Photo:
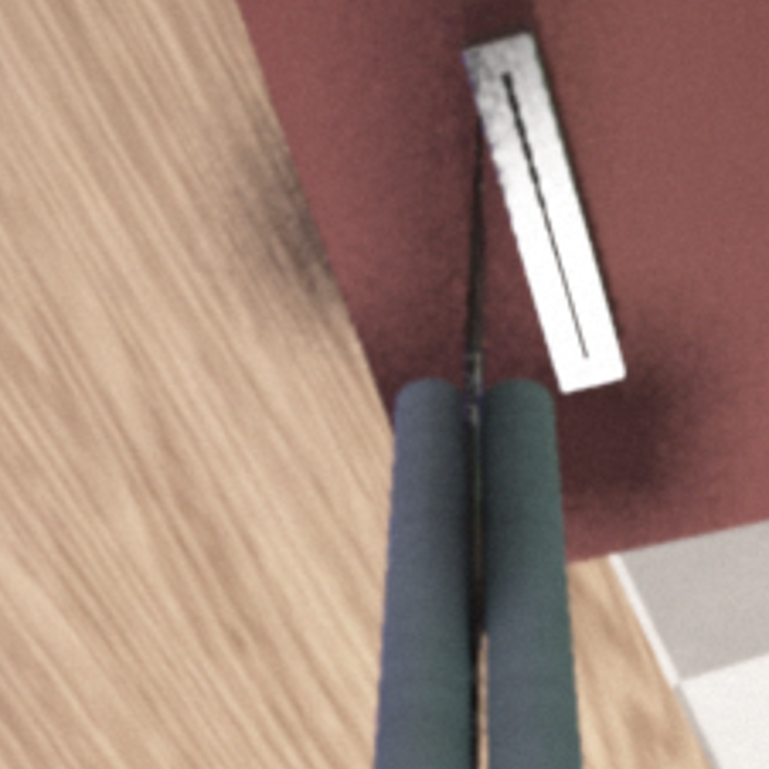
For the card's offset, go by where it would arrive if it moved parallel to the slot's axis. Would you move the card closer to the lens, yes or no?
Yes
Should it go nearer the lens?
Yes
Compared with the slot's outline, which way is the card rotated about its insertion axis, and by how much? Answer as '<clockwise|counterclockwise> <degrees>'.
clockwise 15
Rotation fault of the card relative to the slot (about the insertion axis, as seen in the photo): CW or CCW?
CW
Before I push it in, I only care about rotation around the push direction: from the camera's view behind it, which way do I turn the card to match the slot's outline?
Counterclockwise
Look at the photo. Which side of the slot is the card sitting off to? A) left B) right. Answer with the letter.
A
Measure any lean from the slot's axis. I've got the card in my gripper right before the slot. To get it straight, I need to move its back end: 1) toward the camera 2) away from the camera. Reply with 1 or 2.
2
